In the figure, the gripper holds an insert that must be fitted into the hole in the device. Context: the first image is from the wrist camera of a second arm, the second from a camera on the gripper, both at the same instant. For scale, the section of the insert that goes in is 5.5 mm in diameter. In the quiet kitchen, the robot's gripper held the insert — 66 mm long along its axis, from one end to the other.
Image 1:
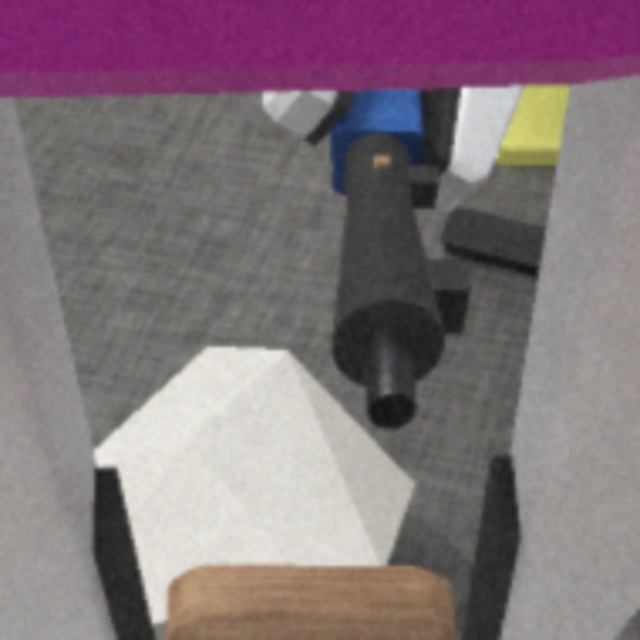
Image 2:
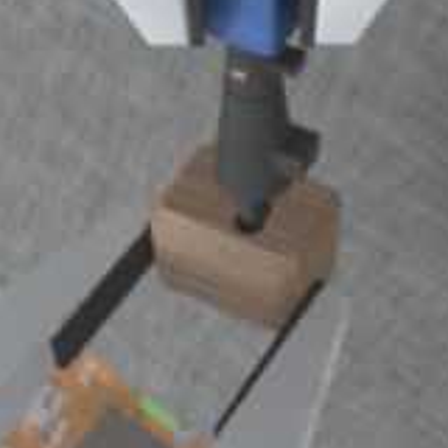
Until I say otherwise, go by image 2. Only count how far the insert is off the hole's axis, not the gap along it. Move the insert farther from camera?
Yes
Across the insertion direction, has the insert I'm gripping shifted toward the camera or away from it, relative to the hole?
It has shifted toward the camera.
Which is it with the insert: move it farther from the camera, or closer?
Move it farther from the camera, 11.0 mm.
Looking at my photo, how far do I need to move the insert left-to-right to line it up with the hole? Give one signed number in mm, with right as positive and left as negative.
-1.0 mm
